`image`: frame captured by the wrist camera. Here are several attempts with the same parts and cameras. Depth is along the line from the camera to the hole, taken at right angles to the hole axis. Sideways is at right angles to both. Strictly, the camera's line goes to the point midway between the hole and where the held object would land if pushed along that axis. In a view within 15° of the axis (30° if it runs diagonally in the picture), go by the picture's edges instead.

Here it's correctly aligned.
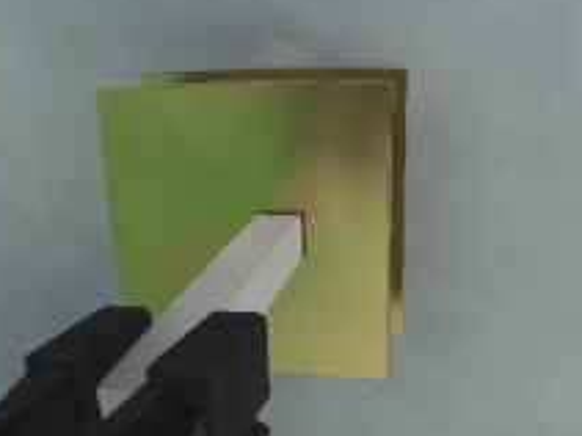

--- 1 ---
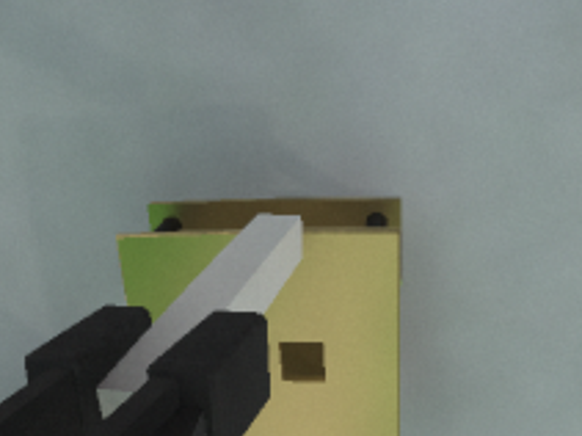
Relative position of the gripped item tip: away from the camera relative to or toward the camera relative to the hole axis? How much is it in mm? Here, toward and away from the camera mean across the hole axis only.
toward, 27.5 mm
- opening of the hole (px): (302, 362)

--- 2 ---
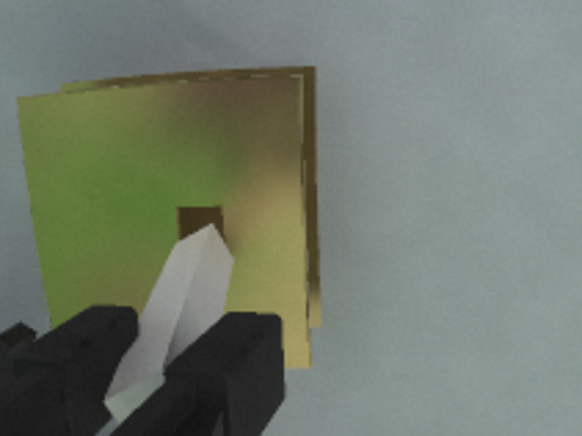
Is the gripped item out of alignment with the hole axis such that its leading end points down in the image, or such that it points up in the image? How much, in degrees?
down, 1.6 degrees
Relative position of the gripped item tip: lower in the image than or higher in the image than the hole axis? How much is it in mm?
lower, 3.6 mm
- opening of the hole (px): (200, 230)

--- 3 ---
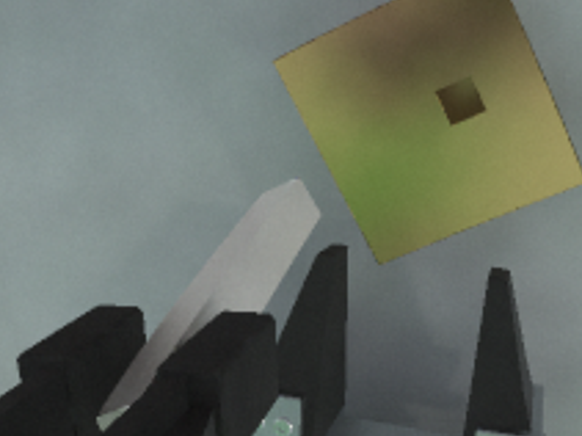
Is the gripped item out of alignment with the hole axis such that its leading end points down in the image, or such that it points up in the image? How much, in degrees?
up, 7.6 degrees
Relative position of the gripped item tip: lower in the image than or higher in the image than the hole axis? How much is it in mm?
lower, 10.9 mm
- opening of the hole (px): (460, 101)
